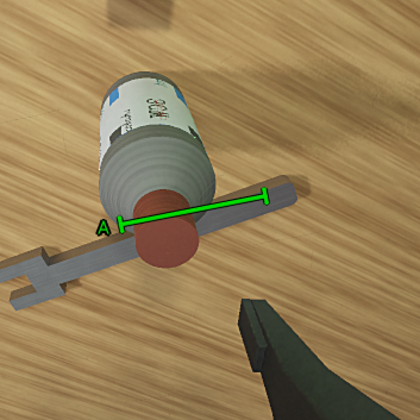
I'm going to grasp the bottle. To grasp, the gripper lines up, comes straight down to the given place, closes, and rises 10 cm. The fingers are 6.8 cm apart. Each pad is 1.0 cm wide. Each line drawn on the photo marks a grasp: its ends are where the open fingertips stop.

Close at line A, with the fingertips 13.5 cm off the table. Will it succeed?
Yes
